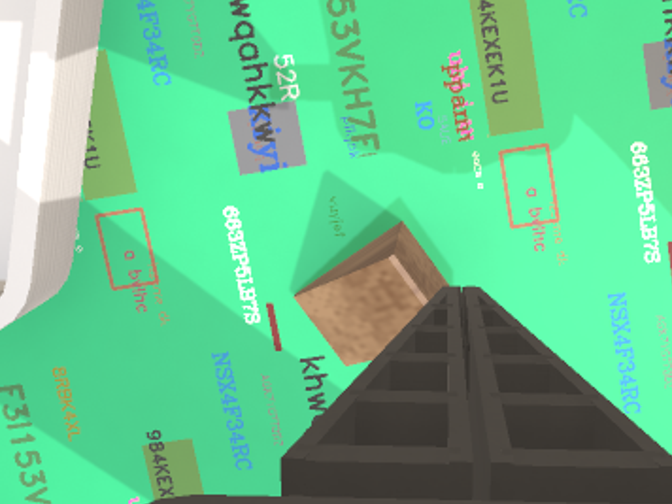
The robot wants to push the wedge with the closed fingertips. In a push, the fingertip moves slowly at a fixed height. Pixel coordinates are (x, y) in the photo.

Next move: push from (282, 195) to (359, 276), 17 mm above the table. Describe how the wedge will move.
It slides along with almost no turn.
